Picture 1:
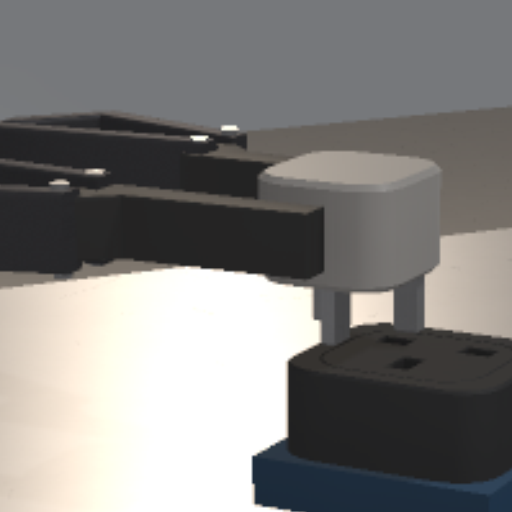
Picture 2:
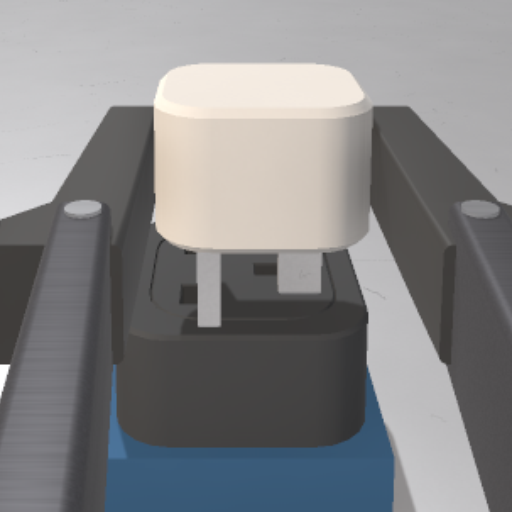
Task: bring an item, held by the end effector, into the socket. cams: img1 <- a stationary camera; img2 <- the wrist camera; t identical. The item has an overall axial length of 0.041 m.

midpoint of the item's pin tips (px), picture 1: [349, 334]
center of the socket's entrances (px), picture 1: [419, 355]
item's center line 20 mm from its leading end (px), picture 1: [350, 252]
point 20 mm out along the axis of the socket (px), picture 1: [420, 273]
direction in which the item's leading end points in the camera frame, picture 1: [0.00, 0.94, 0.33]
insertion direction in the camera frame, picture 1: [0.00, 0.94, 0.33]
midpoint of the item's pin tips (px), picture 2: [259, 290]
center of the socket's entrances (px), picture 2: [241, 268]
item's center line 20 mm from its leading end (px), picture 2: [260, 190]
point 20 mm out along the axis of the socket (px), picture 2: [242, 178]
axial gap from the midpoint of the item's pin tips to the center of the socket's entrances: 3.8 mm
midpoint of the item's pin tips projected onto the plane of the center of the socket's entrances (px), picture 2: [259, 308]
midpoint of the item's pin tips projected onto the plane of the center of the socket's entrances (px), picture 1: [349, 349]
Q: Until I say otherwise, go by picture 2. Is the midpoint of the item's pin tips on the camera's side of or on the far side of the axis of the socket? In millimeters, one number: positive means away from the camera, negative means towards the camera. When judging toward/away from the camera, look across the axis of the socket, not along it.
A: -16.9
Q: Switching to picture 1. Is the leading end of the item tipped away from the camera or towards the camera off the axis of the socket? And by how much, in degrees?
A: 0 deg
